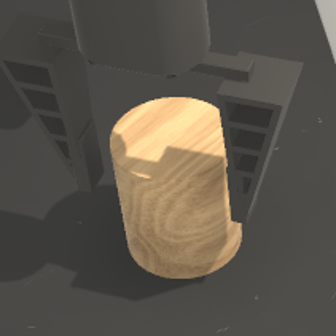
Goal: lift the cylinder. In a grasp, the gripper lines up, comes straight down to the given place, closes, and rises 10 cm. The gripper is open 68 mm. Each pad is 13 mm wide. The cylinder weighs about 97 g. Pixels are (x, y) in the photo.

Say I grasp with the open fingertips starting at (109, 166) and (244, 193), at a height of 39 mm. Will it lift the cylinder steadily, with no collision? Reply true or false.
true
